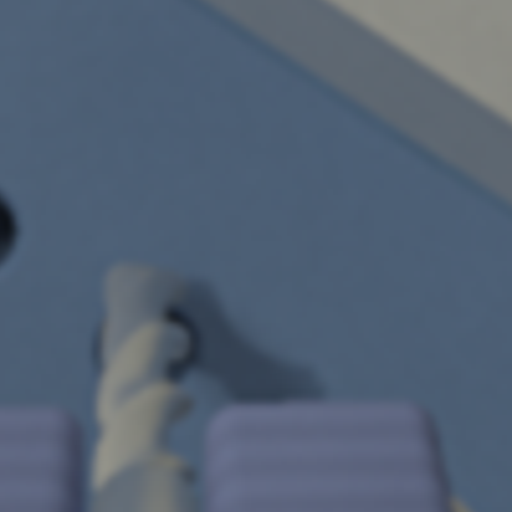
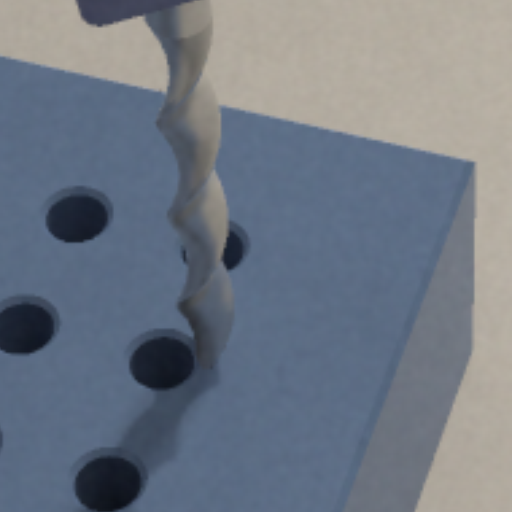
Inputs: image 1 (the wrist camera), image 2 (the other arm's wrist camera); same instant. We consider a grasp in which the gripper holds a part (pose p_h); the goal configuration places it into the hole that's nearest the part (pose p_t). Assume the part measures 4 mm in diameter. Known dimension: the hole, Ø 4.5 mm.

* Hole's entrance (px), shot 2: (161, 359)
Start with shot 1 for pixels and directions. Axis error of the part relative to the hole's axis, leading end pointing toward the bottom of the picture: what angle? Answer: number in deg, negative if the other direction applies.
0
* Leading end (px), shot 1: (146, 284)
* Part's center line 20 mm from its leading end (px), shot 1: (145, 398)
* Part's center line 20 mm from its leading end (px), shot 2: (192, 173)
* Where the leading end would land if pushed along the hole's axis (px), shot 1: (147, 282)
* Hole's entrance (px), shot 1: (148, 352)
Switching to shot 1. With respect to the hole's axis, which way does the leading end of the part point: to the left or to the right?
Left
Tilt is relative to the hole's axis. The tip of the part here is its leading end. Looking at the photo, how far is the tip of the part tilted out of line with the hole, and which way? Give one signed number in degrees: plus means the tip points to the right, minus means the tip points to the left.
-5°
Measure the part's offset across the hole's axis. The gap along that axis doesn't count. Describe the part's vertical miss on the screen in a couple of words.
Too far up
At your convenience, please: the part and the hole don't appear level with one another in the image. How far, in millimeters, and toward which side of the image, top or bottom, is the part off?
Toward the top, 3.4 mm
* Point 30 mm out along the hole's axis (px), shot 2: (119, 62)
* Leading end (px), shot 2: (208, 344)
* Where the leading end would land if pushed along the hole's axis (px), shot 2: (208, 347)
